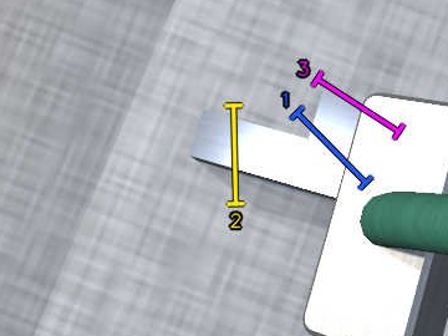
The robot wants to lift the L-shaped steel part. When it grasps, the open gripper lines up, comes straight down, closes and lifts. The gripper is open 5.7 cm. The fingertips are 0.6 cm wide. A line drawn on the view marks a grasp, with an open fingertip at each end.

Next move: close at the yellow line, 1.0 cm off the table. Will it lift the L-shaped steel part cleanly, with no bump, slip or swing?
No
